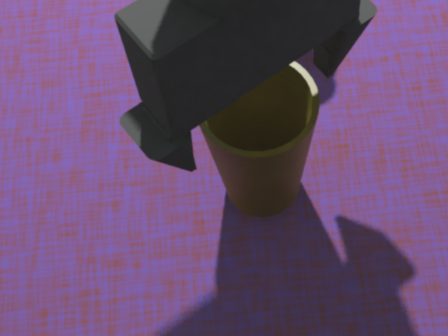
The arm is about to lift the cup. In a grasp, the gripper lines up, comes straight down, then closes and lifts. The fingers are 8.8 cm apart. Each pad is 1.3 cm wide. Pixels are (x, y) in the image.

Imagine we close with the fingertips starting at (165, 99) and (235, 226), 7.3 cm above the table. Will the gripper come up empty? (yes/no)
yes
